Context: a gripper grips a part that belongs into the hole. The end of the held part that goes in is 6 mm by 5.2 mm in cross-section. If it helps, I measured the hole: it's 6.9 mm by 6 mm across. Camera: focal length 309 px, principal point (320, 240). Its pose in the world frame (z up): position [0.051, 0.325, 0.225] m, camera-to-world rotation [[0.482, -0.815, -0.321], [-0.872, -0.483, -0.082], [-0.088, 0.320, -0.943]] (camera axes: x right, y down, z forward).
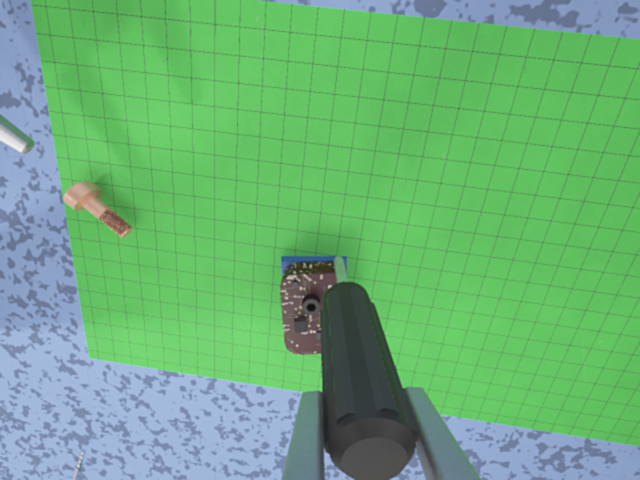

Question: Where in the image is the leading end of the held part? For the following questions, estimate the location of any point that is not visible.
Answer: (338, 259)

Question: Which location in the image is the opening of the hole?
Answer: (311, 307)

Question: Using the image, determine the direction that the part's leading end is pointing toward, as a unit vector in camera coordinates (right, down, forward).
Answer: [-0.02, -0.35, 0.94]

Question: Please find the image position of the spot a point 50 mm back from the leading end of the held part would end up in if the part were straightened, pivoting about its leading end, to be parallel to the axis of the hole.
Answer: (345, 299)

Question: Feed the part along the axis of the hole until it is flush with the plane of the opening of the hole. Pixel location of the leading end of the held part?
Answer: (337, 256)

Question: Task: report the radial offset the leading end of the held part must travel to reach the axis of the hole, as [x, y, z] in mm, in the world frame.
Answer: [-41.1, -2.8, 1.9]

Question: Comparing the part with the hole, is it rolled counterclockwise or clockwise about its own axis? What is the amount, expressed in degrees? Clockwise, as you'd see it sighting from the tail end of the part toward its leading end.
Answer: Hard to tell from this view: somewhere between 6 deg clockwise and 24 deg counterclockwise. I'd look again from closer, or from another side.

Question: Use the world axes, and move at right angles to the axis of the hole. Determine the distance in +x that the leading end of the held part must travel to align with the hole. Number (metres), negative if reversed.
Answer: -0.0411

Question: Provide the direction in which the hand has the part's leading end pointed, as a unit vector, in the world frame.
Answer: [-0.02, 0.11, -0.99]

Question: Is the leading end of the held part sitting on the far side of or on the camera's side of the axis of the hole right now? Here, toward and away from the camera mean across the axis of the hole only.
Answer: Camera's side

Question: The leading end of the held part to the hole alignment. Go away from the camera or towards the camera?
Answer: Away

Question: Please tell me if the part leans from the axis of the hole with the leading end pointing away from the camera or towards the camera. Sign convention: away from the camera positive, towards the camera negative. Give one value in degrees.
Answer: -2

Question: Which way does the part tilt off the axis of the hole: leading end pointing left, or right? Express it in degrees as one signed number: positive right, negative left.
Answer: 0

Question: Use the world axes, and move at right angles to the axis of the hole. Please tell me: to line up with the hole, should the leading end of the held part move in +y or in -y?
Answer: -y
